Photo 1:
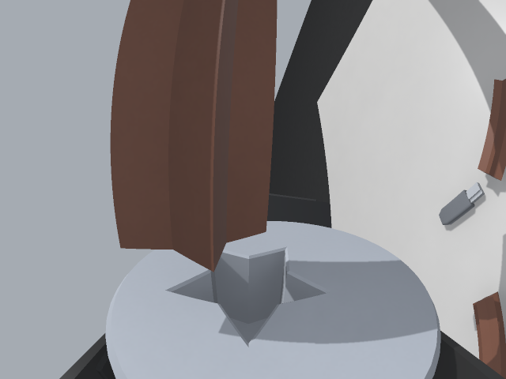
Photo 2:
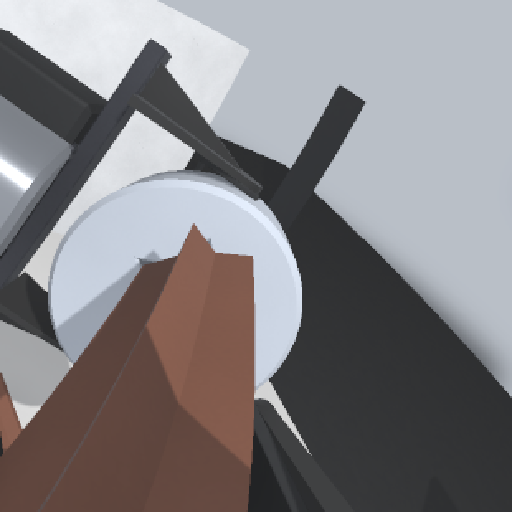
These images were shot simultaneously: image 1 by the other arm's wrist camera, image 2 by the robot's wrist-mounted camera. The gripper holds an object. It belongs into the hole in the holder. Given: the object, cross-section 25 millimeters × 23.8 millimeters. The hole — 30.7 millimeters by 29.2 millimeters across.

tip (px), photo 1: [192, 231]
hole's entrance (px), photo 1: [248, 279]
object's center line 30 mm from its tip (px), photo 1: [197, 57]
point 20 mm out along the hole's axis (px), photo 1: [249, 185]
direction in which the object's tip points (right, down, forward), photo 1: [-0.05, 0.98, 0.21]
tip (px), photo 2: [198, 278]
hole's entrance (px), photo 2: [186, 297]
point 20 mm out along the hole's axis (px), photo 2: [174, 329]
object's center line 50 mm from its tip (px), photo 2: [154, 414]
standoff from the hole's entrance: 12.1 mm
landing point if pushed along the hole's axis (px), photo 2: [203, 263]
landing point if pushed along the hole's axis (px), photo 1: [199, 284]

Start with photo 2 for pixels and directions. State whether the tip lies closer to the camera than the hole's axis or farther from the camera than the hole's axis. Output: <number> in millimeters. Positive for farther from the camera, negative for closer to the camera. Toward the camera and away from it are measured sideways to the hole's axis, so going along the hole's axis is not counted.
-10.2

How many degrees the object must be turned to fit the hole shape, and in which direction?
25° clockwise

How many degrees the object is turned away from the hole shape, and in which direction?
25° counterclockwise

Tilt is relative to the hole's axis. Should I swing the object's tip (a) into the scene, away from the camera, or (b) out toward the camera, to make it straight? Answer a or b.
a

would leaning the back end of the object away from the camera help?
no

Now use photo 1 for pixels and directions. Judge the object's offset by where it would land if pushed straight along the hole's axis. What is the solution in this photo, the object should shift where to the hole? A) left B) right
B

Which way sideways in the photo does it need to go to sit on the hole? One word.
right
